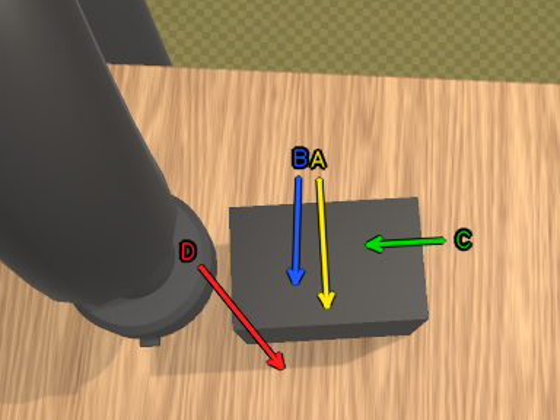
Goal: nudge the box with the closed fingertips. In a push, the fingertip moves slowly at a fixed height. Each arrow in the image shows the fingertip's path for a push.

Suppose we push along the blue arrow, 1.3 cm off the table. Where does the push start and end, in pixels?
From (298, 178) to (295, 282)

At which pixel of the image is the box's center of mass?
(326, 276)

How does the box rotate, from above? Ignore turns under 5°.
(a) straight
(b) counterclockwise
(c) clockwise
b
